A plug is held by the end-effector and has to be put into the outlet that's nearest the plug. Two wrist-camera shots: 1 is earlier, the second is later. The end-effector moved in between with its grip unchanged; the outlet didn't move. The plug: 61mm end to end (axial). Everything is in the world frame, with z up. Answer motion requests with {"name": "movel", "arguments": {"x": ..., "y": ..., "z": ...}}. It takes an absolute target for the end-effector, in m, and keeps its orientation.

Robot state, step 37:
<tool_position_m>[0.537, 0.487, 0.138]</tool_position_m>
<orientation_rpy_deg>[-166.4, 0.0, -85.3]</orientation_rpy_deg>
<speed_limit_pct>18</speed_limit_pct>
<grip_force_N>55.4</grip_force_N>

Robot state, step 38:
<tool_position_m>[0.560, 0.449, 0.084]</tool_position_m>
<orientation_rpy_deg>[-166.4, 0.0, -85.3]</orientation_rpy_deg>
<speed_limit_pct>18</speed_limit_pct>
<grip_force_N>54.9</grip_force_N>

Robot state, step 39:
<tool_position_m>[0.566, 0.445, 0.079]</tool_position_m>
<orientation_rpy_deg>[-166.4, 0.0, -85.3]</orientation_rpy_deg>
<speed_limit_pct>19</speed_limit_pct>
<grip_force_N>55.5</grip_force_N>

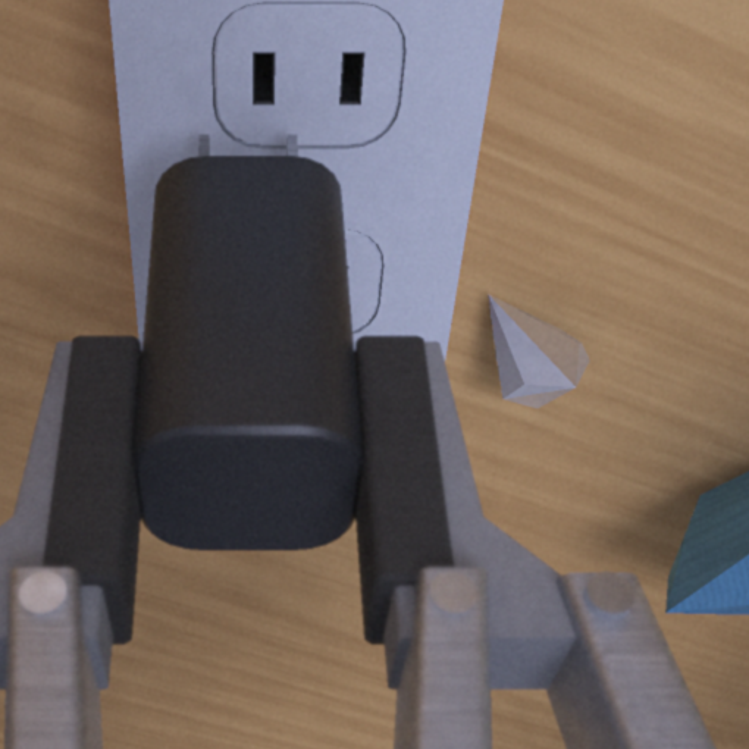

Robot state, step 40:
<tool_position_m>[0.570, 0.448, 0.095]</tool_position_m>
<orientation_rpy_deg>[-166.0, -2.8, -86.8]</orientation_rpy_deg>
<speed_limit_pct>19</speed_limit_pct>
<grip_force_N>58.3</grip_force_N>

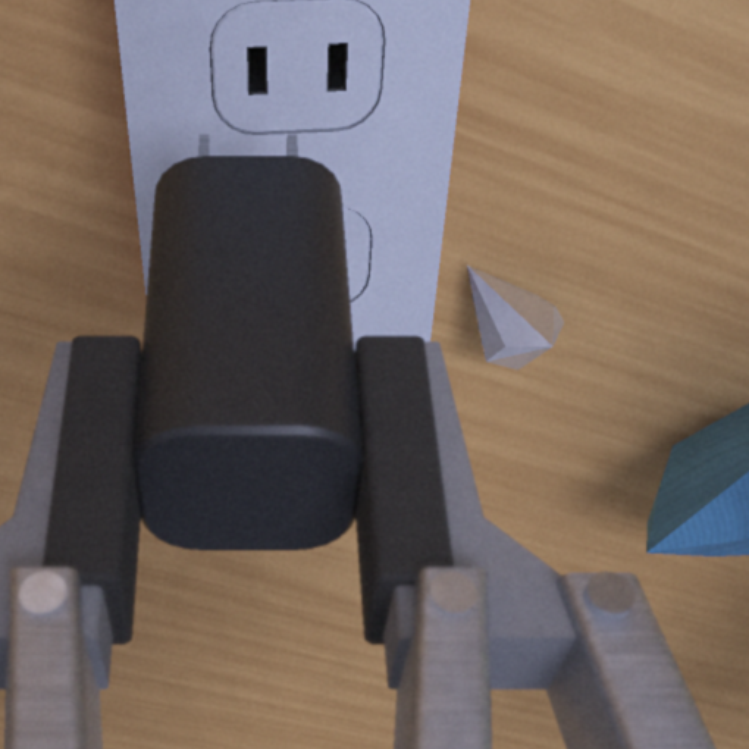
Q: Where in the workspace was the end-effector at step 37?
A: [0.537, 0.487, 0.138]

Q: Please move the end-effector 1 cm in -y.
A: {"name": "movel", "arguments": {"x": 0.570, "y": 0.438, "z": 0.095}}
